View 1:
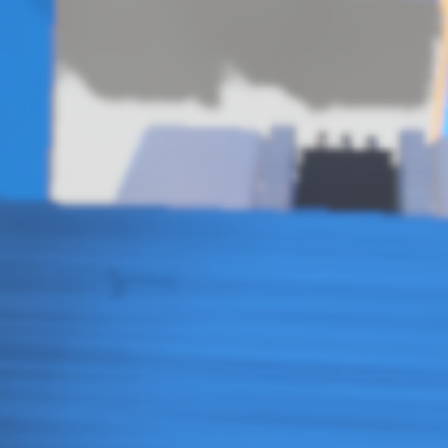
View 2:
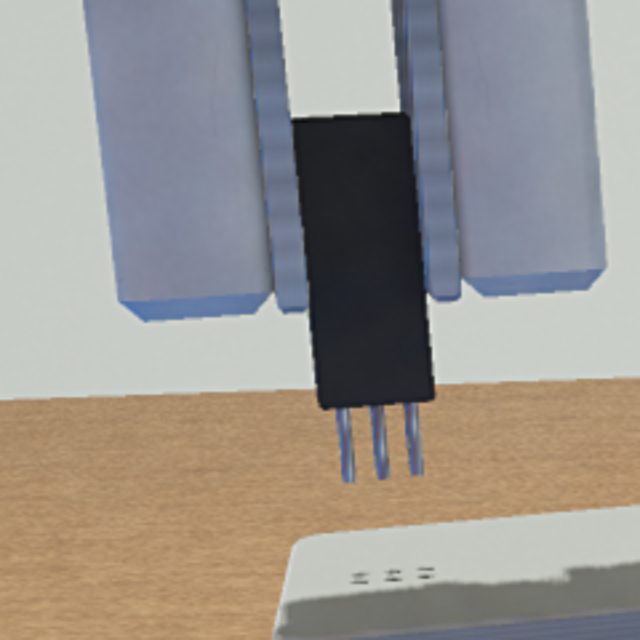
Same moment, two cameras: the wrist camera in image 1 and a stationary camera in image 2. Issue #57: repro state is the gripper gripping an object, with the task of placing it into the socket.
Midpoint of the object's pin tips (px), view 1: [347, 151]
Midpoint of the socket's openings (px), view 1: [344, 150]
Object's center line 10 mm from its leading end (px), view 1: [345, 196]
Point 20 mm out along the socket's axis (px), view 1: [344, 231]
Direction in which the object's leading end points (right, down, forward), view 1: [0.05, -0.36, 0.93]
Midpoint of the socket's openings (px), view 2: [394, 575]
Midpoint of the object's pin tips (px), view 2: [383, 476]
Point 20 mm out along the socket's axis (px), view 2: [367, 322]
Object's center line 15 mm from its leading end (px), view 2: [364, 279]
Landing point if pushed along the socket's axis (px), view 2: [395, 584]
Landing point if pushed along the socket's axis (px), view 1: [347, 121]
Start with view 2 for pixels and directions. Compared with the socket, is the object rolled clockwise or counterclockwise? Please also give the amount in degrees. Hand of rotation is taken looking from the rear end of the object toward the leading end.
4.2° counterclockwise
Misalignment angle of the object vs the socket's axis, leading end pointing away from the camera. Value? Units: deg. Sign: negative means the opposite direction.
-2.6
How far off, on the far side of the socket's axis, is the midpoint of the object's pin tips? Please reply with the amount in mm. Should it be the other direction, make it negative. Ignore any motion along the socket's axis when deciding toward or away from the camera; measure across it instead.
-3.2
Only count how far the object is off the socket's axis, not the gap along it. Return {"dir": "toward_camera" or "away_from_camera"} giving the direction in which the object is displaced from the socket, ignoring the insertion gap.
{"dir": "toward_camera"}
